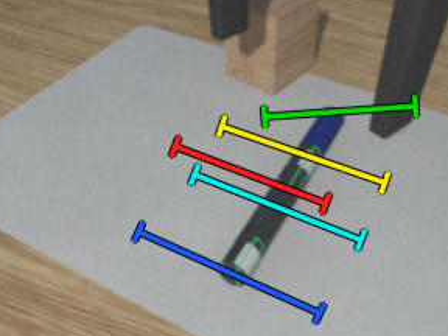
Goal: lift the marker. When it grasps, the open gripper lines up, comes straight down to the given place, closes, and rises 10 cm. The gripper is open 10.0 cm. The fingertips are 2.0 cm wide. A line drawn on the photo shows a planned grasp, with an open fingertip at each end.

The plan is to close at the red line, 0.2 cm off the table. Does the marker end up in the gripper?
Yes
